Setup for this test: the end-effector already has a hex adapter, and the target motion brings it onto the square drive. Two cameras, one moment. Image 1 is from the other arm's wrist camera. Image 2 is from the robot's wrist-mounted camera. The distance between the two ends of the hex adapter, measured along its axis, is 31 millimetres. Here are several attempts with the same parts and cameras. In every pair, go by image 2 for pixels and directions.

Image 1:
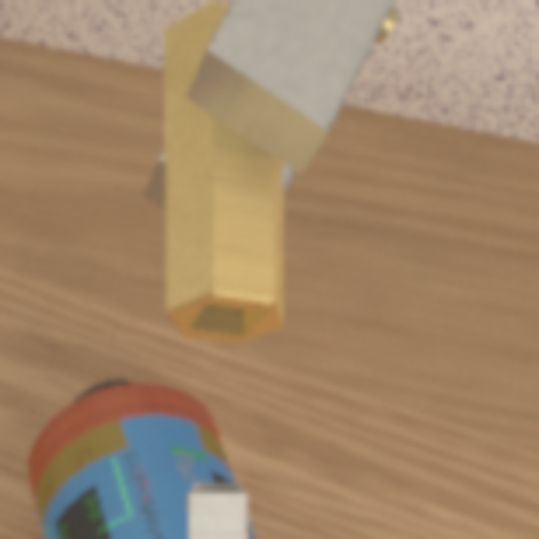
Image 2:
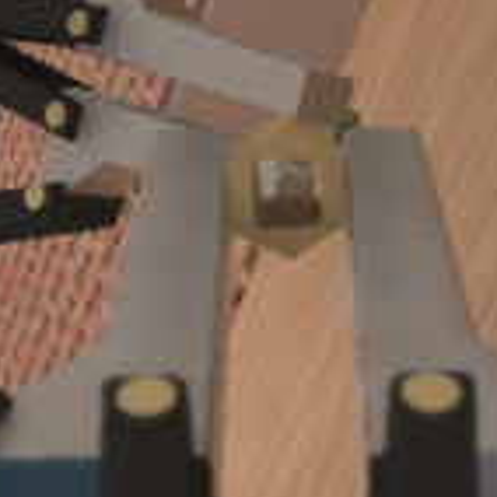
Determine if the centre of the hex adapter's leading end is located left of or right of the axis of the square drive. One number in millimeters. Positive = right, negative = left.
1
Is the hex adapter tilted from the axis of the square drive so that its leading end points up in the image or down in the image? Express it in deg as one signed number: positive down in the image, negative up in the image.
-1
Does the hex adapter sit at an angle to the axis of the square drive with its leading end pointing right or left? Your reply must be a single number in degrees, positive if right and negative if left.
-5
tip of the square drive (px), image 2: [291, 150]
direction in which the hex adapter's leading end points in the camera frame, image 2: [-0.03, -0.11, 0.99]

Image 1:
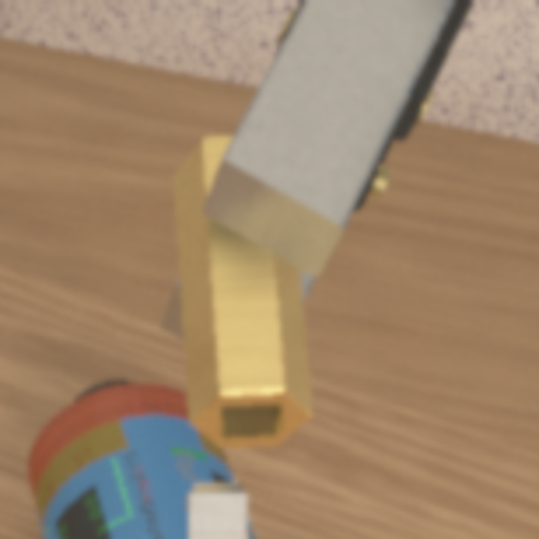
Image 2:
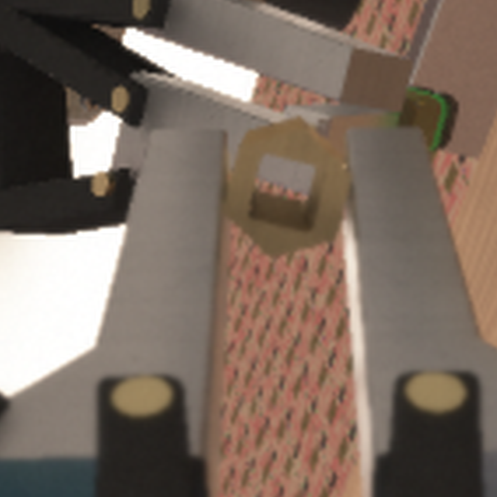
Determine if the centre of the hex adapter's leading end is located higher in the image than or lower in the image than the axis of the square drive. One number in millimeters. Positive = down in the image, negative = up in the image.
4
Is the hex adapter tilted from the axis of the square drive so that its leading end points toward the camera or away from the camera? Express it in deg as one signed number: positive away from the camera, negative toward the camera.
16
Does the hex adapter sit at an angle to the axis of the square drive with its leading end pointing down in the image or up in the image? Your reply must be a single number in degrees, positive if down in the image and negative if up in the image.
-4
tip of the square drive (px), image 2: [300, 134]
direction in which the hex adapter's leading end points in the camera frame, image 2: [-0.03, -0.11, 0.99]

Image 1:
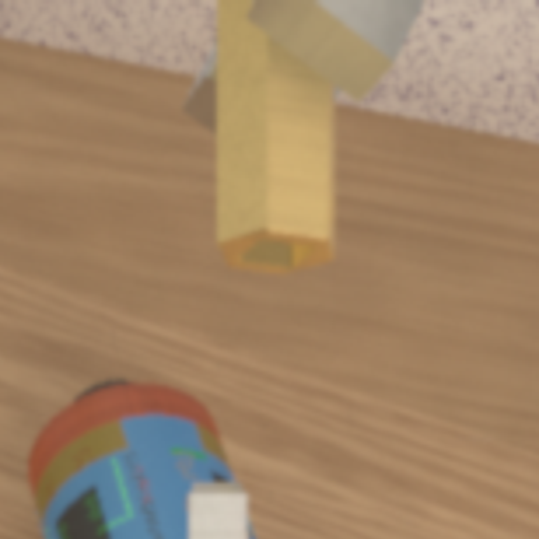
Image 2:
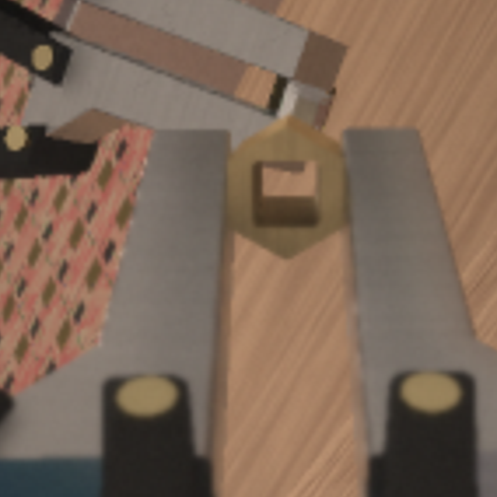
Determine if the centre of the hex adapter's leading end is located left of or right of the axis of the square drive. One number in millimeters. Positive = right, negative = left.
-2
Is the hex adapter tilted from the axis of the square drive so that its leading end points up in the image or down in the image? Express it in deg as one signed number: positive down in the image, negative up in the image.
0
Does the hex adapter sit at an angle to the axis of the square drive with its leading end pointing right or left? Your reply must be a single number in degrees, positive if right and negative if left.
1
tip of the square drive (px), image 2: [304, 110]
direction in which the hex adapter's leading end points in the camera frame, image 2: [-0.01, -0.12, 0.99]

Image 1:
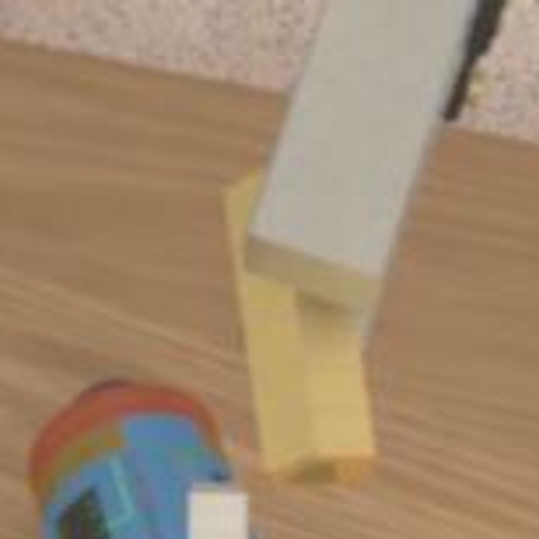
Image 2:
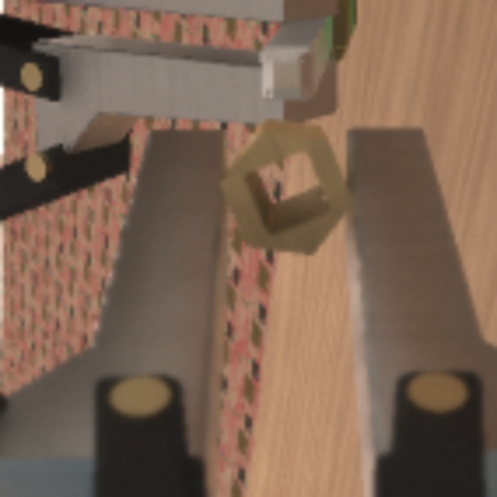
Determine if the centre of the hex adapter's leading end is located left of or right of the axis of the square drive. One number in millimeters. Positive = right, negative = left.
0
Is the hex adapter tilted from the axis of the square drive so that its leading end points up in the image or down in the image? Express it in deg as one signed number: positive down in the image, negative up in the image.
8
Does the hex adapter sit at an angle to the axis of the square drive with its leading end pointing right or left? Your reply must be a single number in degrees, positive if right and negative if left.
-5
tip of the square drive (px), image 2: [286, 75]
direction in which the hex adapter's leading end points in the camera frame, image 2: [-0.03, -0.11, 0.99]
